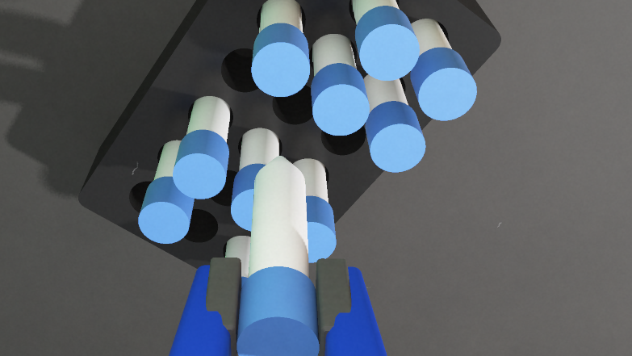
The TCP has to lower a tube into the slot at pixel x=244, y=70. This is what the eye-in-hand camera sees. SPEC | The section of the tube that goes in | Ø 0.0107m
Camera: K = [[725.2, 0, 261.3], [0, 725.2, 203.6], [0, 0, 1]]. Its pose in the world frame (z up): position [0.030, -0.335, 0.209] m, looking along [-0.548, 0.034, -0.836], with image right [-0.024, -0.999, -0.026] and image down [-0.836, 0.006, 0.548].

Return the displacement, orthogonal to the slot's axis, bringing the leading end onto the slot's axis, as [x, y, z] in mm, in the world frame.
[3.9, 9.6, 0.0]

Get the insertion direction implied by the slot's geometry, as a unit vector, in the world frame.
[0.00, 0.00, -1.00]

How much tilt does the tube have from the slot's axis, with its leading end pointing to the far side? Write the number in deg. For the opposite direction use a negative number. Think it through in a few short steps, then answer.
If it were straight, the tube would be seen about 30° from end-on
It's seen about 30° from end-on
Its rear end leans 30 - 30 = 0°
Answer: 0

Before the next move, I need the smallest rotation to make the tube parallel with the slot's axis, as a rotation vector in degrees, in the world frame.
[0, 0, 0]

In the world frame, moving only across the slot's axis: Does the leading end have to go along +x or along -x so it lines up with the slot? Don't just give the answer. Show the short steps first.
Move right ≈ -9.9 mm, along [-0.08, -1.00, 0.00]
Move to the far side ≈ -3.2 mm, along [-1.00, 0.08, 0.00]
x: -9.9 × -0.08 + -3.2 × -1.0 = 4.0 mm
Answer: +x

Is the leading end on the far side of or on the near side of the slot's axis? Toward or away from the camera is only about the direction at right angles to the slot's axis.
Far side

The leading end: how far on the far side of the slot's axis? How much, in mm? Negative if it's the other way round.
3.2

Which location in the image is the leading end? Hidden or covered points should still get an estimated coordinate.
[280, 161]

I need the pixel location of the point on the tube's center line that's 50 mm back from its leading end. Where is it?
[278, 315]

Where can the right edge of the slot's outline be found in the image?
[267, 72]

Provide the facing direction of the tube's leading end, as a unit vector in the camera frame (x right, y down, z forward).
[0.03, -0.55, 0.83]

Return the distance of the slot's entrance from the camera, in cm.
19.6 cm

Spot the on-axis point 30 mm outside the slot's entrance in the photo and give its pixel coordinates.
[238, 121]

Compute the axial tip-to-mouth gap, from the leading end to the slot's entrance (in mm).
41.5 mm

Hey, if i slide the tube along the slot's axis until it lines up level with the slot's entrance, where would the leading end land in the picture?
[280, 84]

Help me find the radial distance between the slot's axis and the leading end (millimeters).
10.4 mm
